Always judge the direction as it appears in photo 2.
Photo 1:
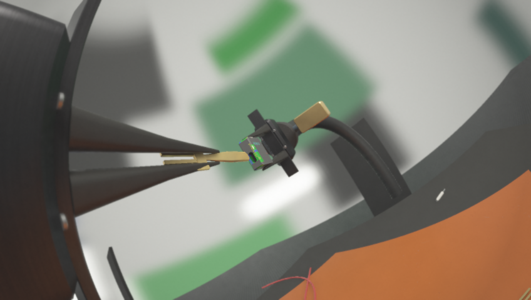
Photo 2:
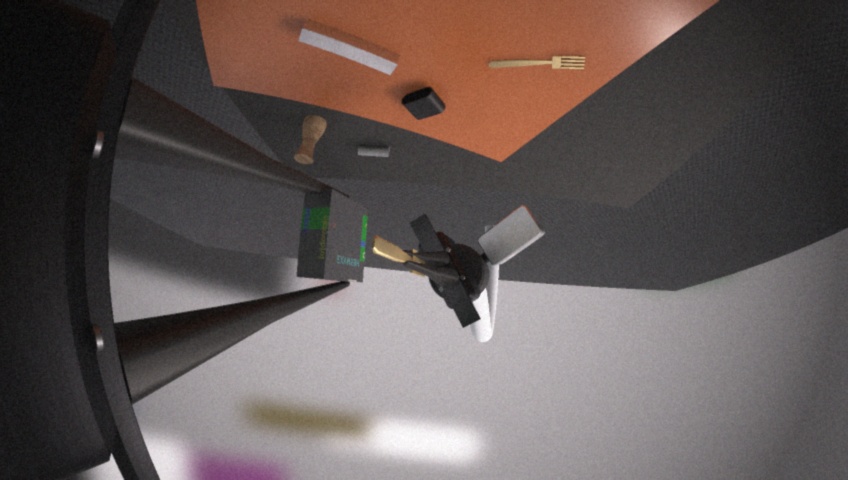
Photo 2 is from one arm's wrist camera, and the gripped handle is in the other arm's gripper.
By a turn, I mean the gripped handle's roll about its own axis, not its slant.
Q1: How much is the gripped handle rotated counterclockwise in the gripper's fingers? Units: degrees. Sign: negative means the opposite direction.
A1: -28.8

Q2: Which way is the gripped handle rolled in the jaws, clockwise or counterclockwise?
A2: Clockwise

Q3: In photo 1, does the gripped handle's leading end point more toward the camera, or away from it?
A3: Away
